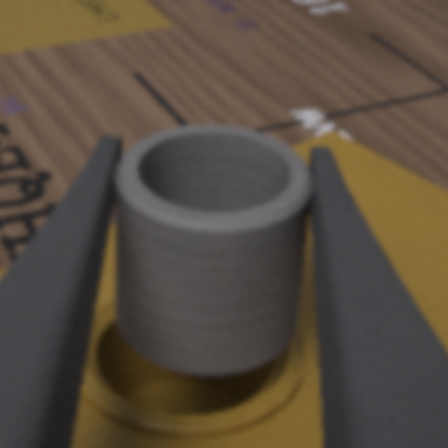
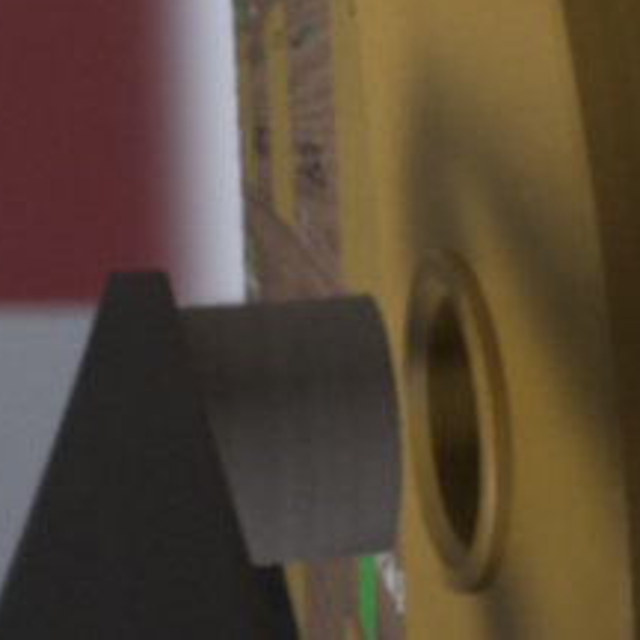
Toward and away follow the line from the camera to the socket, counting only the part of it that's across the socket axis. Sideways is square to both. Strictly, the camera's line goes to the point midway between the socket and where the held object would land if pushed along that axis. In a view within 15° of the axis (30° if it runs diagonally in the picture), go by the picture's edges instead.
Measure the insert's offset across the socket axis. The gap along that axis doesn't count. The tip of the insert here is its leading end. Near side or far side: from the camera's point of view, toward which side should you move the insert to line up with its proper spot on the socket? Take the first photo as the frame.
Far side
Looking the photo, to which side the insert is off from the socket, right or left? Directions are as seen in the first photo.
Right
